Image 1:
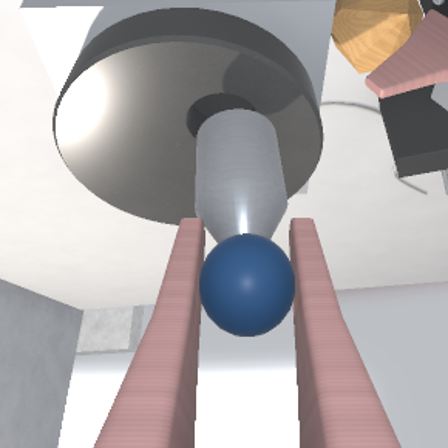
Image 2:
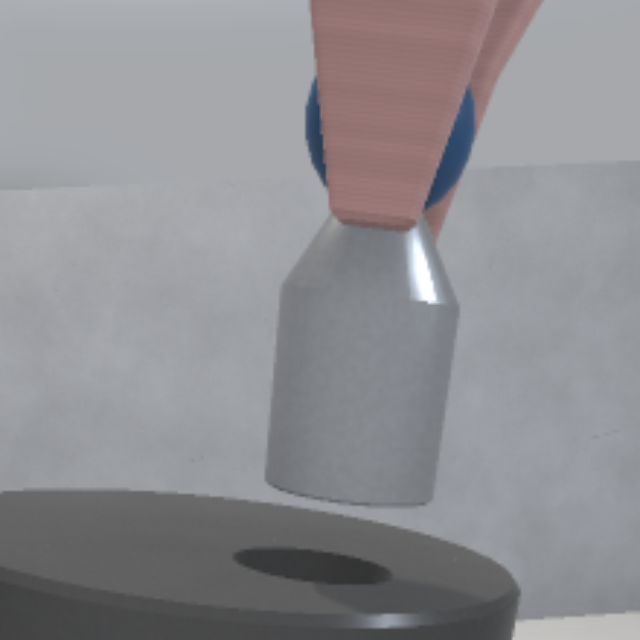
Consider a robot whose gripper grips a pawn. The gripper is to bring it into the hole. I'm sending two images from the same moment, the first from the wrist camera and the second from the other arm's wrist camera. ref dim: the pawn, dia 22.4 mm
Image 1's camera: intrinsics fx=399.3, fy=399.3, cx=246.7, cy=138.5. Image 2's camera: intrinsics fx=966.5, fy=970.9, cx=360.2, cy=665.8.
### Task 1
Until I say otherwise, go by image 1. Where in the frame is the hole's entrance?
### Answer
(222, 122)

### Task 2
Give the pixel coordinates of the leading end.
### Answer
(236, 137)

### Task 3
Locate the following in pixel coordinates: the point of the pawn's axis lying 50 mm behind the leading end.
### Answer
(249, 317)

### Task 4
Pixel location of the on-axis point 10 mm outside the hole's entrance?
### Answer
(222, 144)

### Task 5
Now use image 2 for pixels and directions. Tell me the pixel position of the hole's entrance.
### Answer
(313, 565)

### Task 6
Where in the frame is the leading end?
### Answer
(348, 490)

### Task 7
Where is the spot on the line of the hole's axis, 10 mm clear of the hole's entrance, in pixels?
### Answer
(322, 493)

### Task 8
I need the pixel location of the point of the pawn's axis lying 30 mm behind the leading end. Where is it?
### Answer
(376, 245)

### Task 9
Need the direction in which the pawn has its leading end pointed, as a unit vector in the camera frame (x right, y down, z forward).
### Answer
[-0.12, 0.94, 0.33]

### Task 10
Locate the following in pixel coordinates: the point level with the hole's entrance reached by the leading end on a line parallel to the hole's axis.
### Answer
(338, 575)

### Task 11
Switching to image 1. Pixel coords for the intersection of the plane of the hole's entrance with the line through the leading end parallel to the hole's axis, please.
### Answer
(236, 111)

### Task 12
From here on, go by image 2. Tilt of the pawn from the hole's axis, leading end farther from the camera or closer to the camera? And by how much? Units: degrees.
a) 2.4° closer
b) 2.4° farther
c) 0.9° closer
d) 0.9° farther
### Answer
b

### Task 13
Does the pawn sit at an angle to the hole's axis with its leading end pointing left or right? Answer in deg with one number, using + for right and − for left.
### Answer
0.7

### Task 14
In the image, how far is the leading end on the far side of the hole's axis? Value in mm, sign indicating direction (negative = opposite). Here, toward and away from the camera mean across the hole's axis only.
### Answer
-4.8

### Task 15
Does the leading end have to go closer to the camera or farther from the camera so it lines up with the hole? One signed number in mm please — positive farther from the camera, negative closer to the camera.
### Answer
4.8

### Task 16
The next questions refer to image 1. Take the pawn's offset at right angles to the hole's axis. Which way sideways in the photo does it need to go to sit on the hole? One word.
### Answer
left
